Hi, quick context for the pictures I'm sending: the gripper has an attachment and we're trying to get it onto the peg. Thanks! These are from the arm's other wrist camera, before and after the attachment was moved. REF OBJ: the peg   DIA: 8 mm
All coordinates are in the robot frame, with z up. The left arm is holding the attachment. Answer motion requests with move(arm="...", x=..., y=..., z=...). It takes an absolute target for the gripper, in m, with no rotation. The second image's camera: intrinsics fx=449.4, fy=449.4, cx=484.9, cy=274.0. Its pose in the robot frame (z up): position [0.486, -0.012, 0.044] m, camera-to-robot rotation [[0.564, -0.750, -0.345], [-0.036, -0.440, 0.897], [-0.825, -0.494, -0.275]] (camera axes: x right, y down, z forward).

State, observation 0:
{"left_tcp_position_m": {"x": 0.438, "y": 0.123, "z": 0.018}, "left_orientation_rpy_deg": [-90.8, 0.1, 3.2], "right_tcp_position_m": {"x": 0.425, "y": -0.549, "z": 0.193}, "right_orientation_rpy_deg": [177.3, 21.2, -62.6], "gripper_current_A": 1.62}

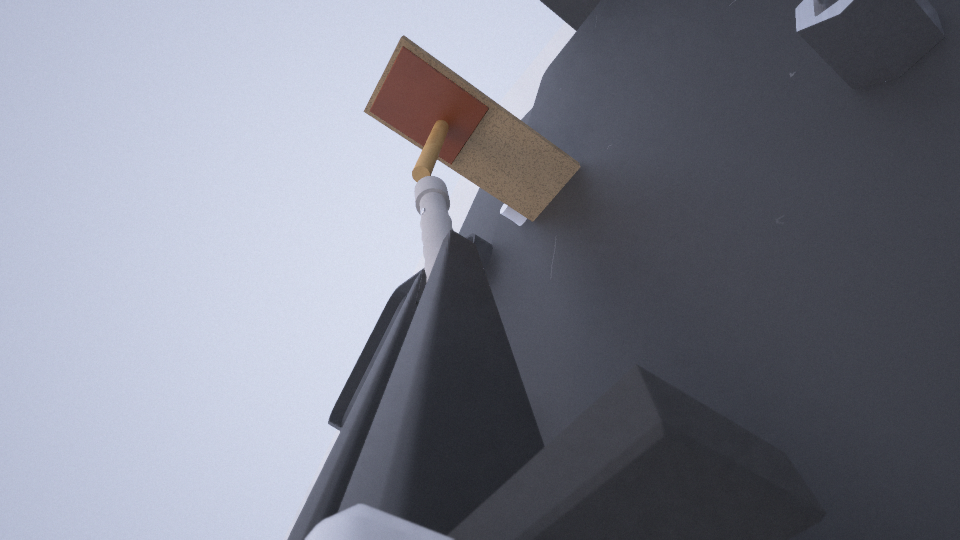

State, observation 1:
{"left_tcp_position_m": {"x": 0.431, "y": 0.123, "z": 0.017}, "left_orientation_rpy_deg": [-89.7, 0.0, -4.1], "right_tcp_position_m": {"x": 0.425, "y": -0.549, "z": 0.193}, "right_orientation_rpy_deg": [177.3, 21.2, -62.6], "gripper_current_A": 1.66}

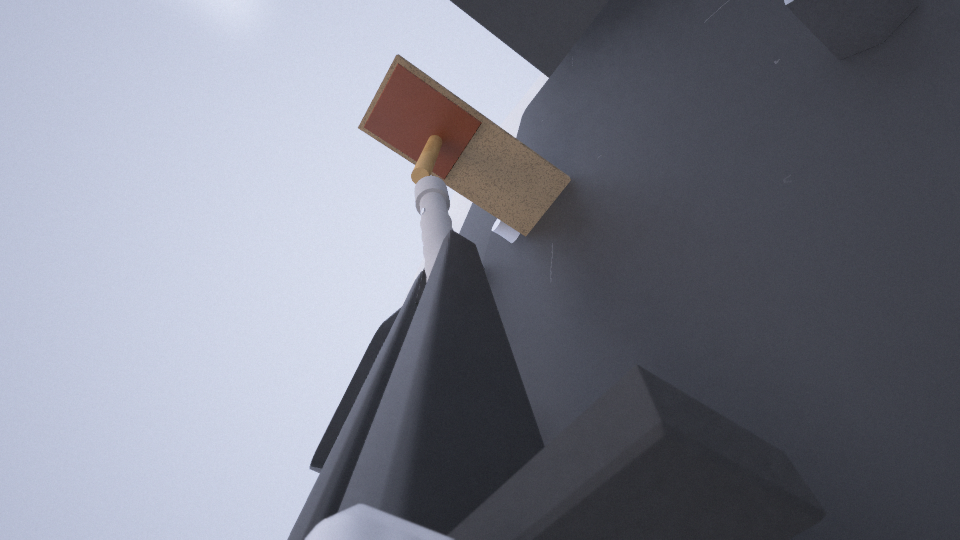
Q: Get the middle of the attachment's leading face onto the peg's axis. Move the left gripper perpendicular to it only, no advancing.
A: move(arm="left", x=0.431, y=0.123, z=0.023)
